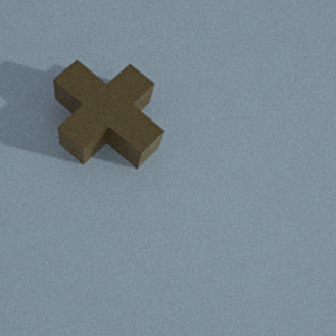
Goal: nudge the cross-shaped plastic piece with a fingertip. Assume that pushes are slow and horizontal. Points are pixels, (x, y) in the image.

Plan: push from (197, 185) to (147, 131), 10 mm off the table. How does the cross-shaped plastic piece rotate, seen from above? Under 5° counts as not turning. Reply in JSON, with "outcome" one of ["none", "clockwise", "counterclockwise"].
{"outcome": "counterclockwise"}
